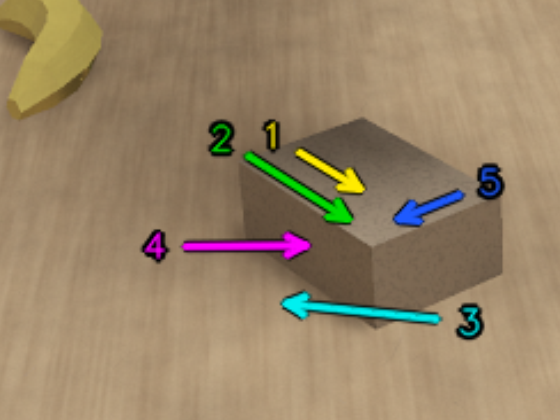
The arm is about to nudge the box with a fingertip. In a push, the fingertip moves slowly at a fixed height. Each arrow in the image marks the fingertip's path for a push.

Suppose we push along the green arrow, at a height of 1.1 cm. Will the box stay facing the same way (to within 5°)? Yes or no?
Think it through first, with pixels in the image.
The push goes from [248, 156] to [348, 219].
In the image, it goes mostly right.
The center of mass is at [369, 217]. Projected to the push's height, it's at [369, 234].
The push's line passes through the center of mass.
Pushing right, through the center of mass, slides it with almost no turn.
Answer: Yes
